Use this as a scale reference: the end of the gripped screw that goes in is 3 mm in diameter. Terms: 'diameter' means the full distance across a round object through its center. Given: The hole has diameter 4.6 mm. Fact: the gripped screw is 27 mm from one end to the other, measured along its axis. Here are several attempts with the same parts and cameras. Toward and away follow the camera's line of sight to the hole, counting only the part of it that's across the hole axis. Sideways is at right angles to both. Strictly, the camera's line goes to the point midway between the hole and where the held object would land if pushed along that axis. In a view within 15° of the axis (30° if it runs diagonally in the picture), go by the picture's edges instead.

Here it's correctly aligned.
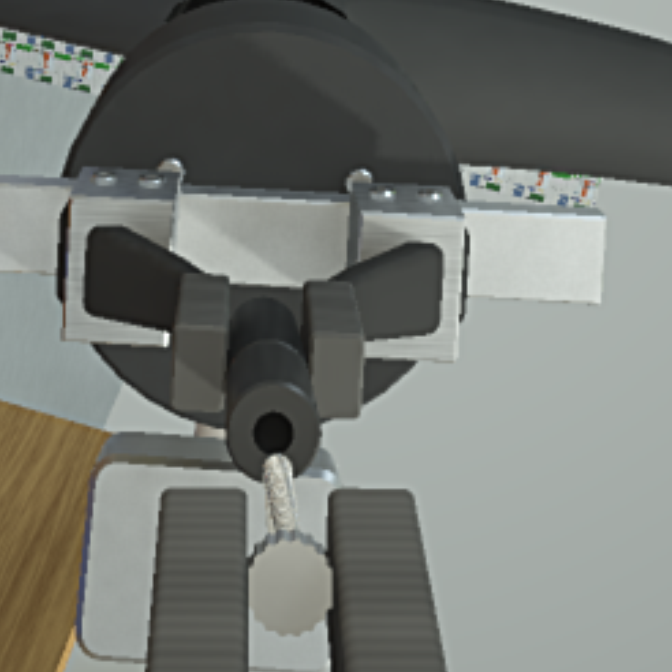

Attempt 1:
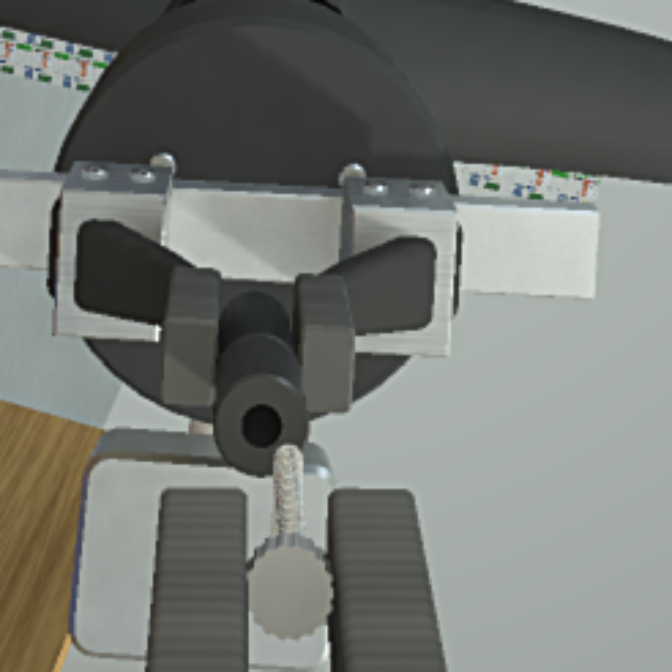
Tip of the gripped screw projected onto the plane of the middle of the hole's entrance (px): (283,425)

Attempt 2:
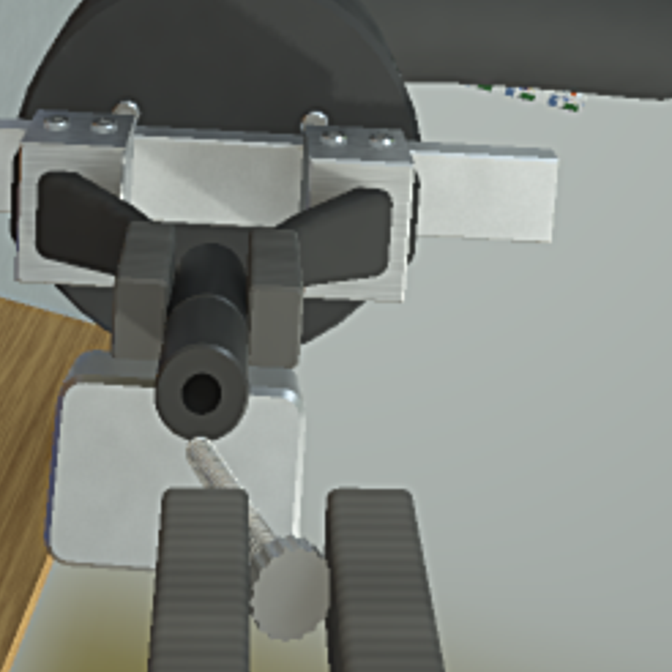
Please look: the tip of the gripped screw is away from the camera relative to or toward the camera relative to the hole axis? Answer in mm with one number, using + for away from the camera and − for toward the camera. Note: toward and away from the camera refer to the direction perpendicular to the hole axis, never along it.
0.5
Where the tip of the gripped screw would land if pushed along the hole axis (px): (202,398)

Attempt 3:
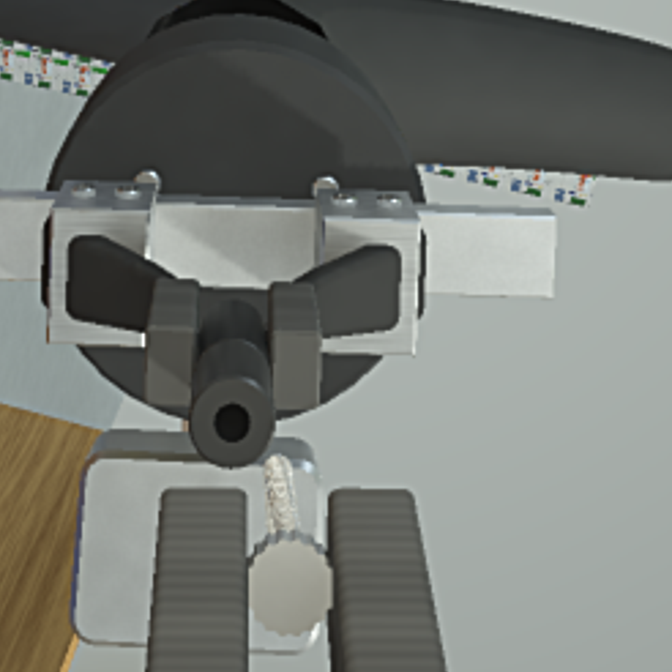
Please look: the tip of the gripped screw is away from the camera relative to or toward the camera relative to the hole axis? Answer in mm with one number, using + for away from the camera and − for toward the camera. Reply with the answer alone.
-2.8
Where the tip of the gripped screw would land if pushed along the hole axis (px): (269,396)

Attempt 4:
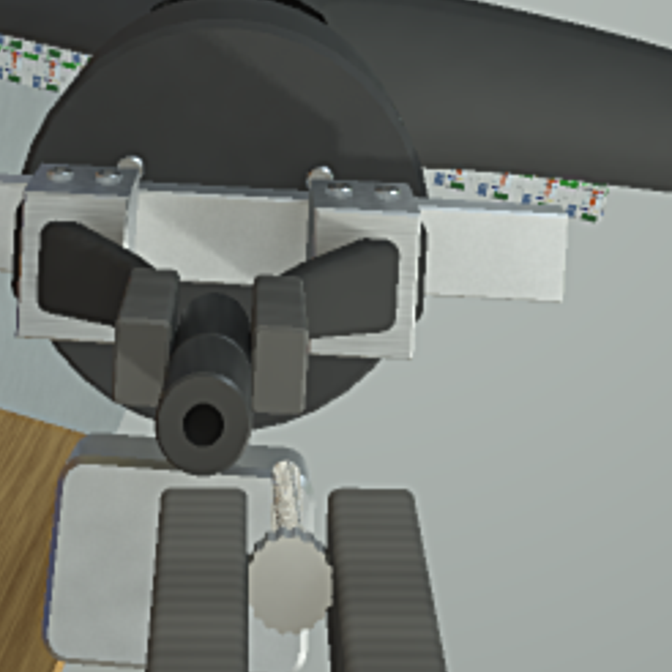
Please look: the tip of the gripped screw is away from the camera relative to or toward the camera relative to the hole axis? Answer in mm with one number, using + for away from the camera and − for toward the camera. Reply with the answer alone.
1.8
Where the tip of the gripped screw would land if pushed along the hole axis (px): (282,442)

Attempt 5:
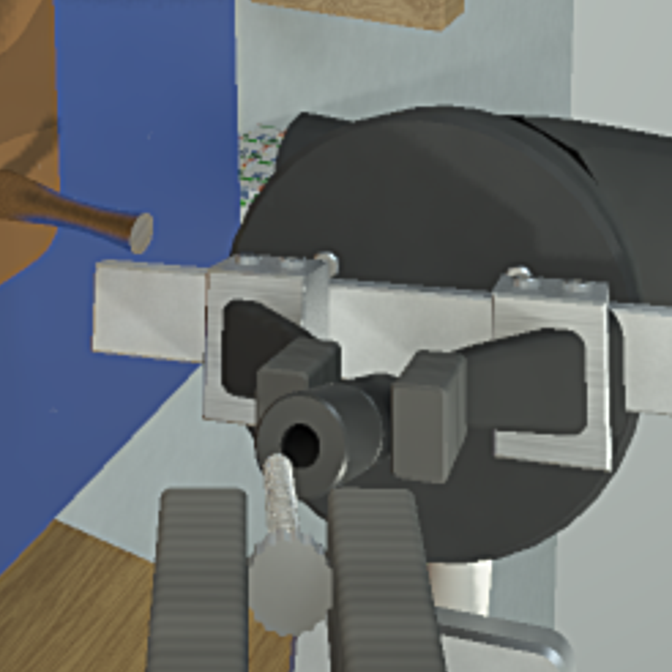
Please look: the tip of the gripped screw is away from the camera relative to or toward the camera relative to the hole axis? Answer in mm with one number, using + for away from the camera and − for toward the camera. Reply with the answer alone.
-0.2
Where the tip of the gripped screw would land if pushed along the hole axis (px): (305,456)

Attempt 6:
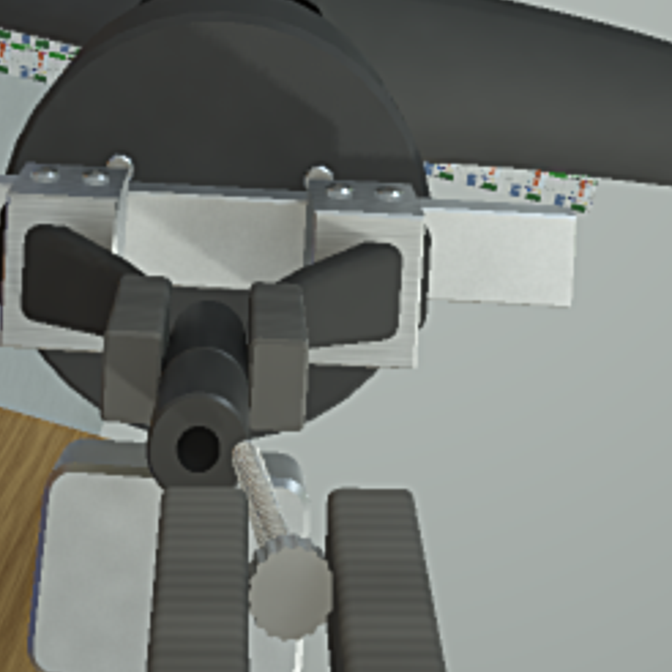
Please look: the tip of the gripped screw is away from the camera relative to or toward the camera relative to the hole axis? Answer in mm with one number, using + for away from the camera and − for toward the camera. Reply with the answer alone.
0.0
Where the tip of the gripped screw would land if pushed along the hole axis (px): (245,450)
